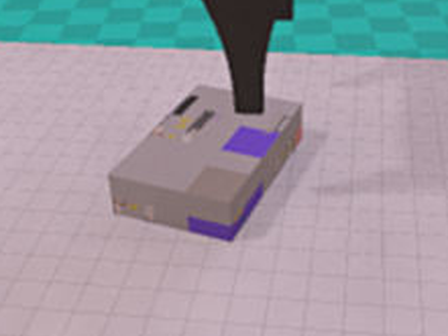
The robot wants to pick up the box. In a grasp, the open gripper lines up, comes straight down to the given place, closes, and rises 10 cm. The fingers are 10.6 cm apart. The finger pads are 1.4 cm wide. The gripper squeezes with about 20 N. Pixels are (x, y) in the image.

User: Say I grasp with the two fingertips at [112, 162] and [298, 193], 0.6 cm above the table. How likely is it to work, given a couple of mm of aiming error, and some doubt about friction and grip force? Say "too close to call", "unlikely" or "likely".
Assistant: likely
